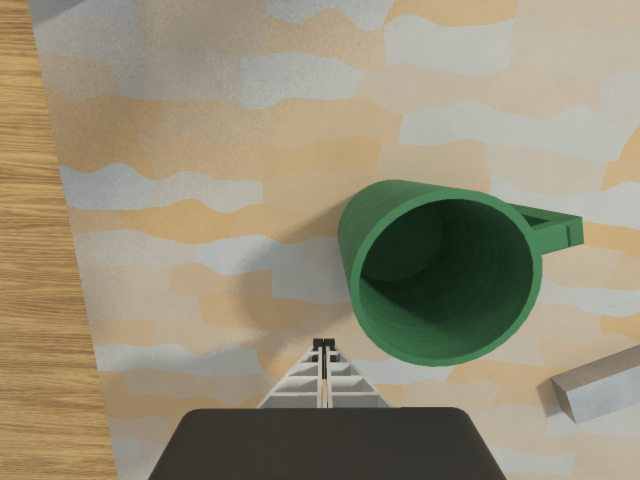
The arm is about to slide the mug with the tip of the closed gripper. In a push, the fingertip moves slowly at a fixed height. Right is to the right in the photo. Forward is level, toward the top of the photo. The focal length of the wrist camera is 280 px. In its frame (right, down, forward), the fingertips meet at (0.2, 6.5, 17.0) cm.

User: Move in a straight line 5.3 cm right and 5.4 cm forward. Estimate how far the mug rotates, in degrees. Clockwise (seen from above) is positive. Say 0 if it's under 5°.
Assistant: -34

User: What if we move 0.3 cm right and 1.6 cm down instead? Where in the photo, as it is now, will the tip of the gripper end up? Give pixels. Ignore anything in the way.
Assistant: (327, 331)
